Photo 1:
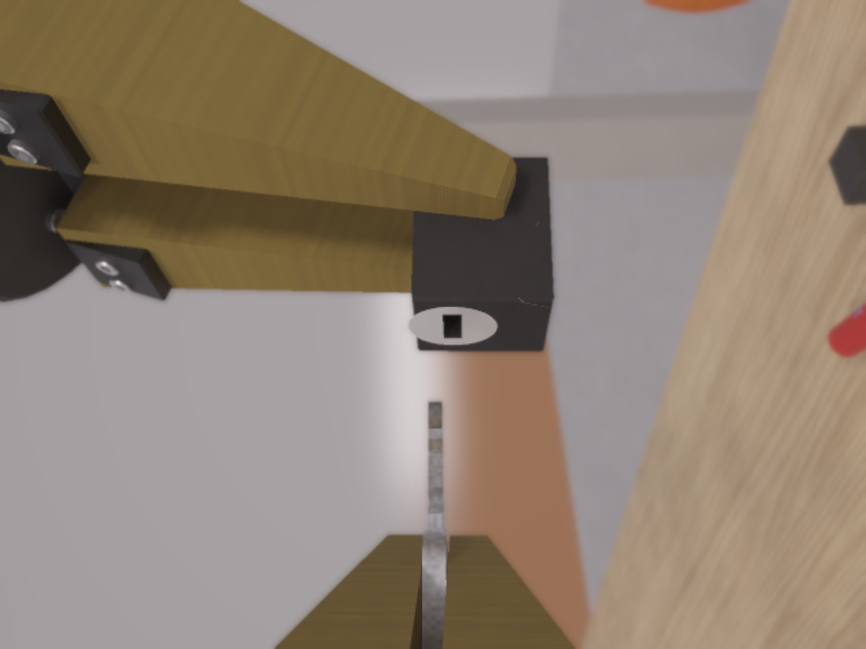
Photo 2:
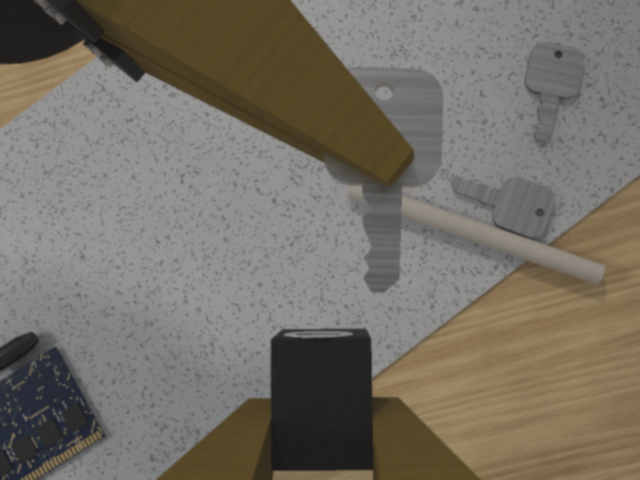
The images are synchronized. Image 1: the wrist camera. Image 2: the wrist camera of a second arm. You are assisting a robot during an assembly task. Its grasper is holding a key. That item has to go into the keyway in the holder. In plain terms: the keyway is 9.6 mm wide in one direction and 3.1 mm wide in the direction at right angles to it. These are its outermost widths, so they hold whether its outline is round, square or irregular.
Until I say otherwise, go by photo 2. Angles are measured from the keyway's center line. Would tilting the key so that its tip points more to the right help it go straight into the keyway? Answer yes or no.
yes
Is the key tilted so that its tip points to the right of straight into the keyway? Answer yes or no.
no
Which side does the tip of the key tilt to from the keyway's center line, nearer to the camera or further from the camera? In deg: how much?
1.3° nearer
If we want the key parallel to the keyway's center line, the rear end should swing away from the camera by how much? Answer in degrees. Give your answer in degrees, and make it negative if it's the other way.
-1.3
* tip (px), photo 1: (435, 403)
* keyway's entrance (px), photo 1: (452, 326)
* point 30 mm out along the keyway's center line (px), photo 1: (450, 504)
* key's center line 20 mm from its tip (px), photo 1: (436, 517)
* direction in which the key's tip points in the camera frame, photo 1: [-0.01, -0.93, 0.38]
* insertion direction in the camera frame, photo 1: [0.02, -0.91, 0.42]
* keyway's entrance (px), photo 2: (318, 334)
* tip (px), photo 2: (377, 292)
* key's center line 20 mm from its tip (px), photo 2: (380, 199)
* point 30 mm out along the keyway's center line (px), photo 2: (316, 196)
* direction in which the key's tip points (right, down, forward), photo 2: [-0.04, 1.00, -0.07]
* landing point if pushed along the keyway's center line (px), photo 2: (378, 334)
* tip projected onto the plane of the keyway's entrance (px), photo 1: (436, 356)
